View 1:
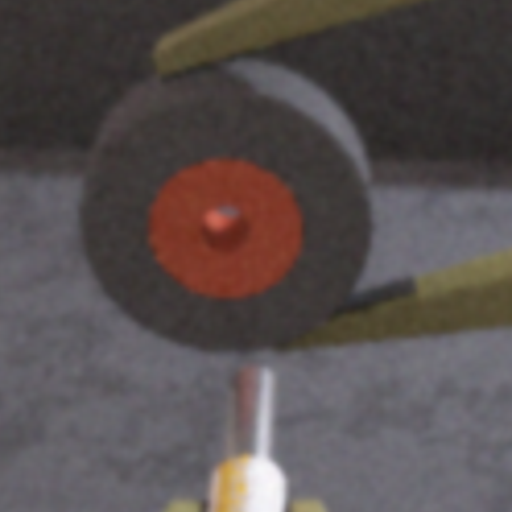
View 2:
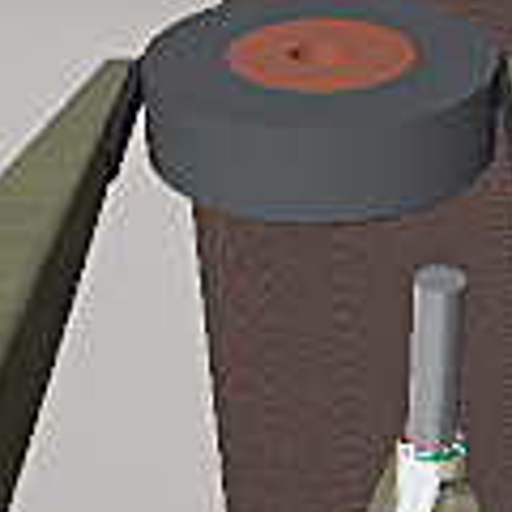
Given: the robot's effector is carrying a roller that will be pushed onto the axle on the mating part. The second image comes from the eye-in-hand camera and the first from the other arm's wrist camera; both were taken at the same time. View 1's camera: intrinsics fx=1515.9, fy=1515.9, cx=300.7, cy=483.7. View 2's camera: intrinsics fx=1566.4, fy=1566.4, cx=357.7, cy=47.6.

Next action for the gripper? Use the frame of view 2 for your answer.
Move the roller 15.1 mm right and 0.6 mm to the far side. Then slide it straight on.

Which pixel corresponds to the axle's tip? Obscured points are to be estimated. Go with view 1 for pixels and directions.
[254, 385]

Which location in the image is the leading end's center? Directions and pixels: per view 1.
[226, 231]

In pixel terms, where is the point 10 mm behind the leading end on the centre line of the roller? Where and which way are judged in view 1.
[228, 199]

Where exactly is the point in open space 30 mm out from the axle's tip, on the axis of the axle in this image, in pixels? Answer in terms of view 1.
[260, 284]

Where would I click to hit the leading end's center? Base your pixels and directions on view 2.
[322, 144]

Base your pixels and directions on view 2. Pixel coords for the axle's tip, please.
[440, 279]

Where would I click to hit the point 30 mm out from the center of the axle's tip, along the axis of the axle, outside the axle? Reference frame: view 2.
[452, 56]

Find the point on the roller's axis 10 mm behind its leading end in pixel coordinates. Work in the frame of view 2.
[320, 68]

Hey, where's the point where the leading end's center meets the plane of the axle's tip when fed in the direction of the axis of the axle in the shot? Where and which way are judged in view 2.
[319, 276]

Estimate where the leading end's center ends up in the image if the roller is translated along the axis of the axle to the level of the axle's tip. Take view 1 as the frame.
[219, 291]

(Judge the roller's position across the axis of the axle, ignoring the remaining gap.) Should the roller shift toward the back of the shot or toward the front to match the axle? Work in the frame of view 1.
Toward the back

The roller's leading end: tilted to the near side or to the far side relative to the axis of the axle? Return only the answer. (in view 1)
Far side

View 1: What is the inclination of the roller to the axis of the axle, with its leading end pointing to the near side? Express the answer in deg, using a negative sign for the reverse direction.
-2
